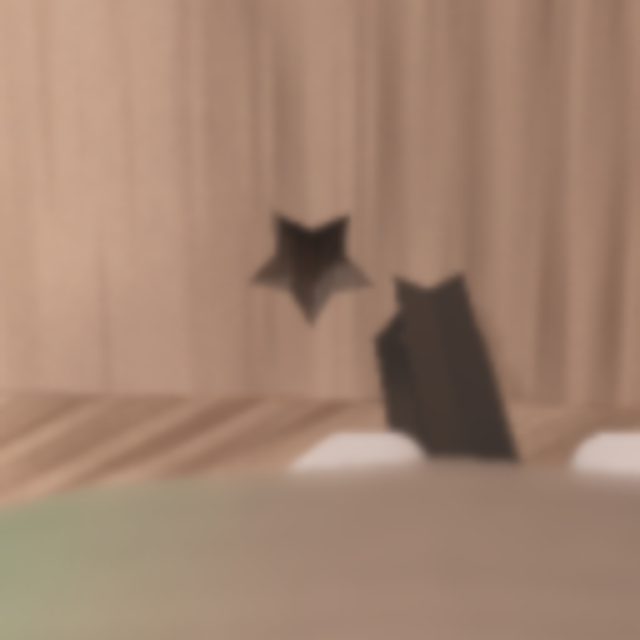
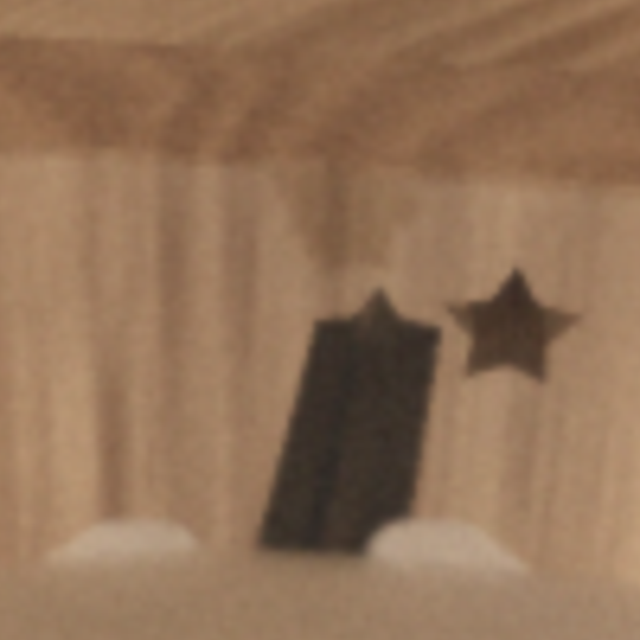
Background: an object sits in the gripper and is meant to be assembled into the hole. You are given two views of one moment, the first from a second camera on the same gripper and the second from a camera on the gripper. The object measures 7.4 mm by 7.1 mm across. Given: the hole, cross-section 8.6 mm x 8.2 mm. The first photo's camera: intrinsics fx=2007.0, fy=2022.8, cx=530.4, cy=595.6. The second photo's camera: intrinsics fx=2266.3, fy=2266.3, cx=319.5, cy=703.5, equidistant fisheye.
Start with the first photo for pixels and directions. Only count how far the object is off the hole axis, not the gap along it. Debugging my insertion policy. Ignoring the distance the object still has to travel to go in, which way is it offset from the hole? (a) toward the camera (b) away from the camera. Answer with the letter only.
b

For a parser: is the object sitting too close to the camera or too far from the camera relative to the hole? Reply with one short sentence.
It is too far from the camera.

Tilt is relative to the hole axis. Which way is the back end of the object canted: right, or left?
It's canted right.

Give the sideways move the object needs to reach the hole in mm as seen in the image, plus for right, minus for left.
-8 mm
